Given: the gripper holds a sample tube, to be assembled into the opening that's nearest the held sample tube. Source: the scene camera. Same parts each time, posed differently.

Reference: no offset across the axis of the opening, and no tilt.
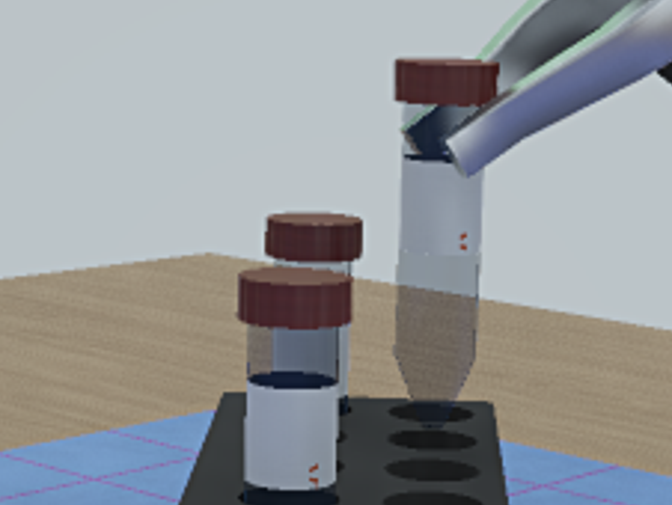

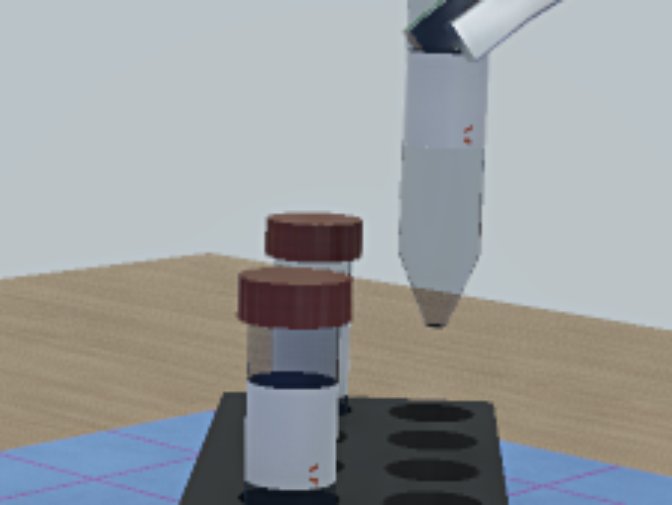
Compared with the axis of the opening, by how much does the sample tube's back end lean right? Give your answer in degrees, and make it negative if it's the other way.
0
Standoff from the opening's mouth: 3.0 cm

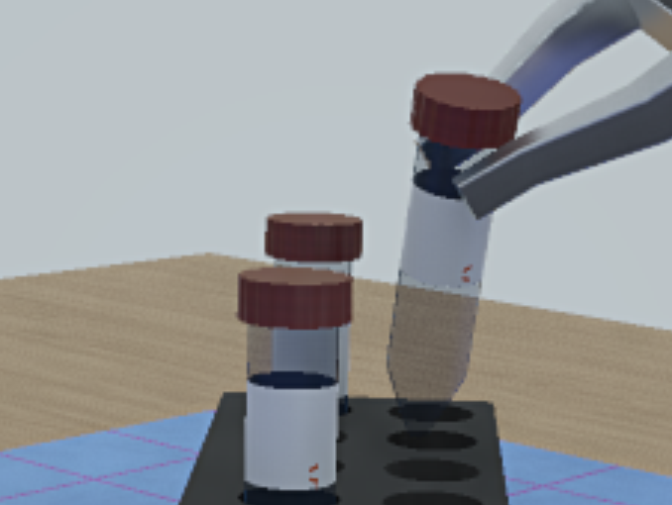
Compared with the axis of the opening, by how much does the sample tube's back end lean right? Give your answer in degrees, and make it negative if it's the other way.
6
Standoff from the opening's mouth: 0.1 cm

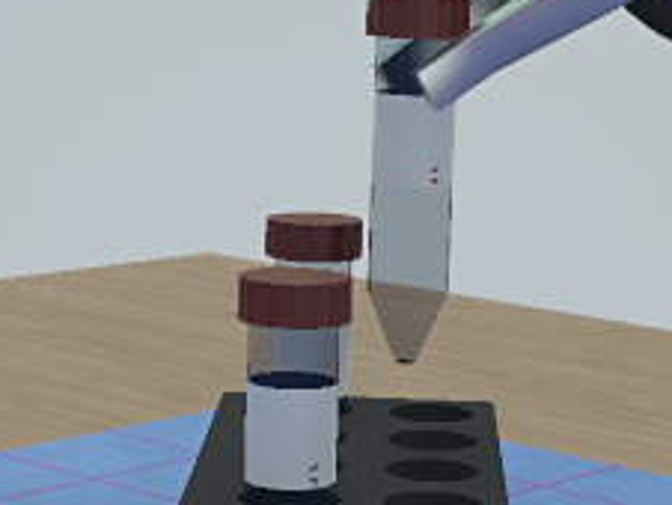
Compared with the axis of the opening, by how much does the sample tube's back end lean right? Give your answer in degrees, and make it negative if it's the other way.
0
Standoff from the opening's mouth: 1.9 cm

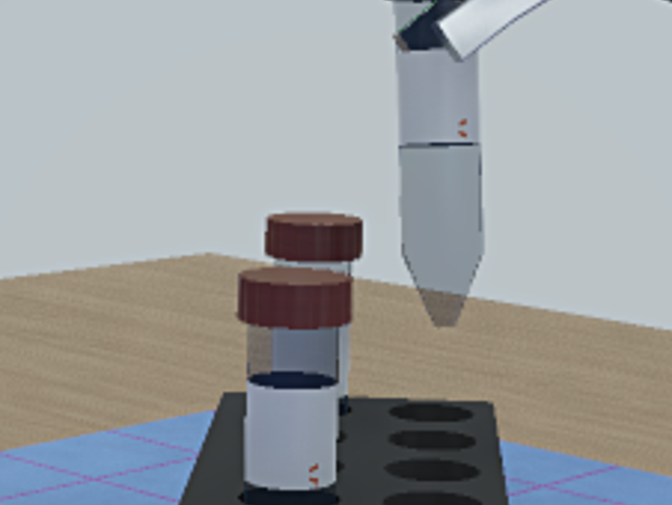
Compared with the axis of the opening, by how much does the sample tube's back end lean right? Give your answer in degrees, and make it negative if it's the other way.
-4
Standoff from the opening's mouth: 3.0 cm

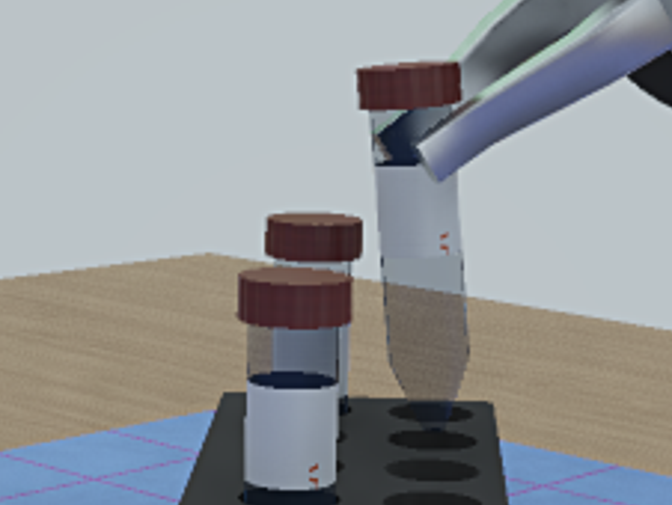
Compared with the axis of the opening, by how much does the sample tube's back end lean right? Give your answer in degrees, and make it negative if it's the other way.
-6
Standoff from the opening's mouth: 0.3 cm

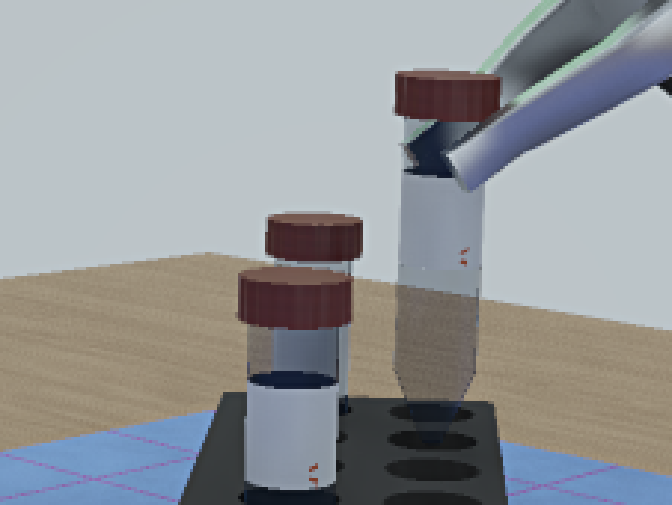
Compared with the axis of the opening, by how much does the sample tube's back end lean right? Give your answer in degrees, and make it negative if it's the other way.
0
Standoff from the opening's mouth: 0.0 cm

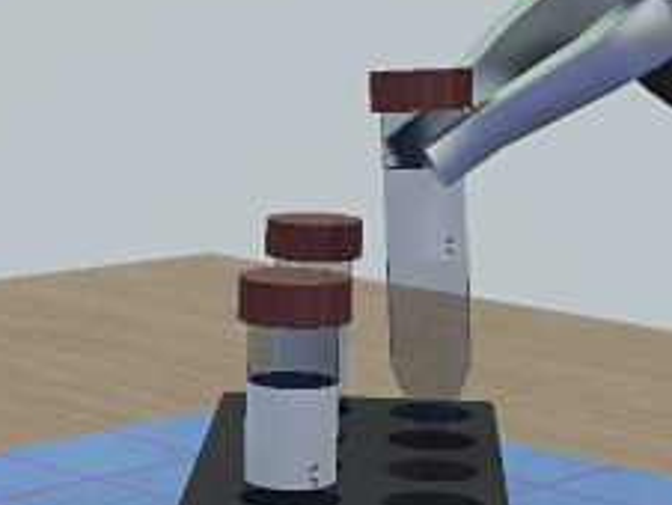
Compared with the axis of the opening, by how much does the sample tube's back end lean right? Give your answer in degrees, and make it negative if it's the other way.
-4
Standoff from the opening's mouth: 0.1 cm
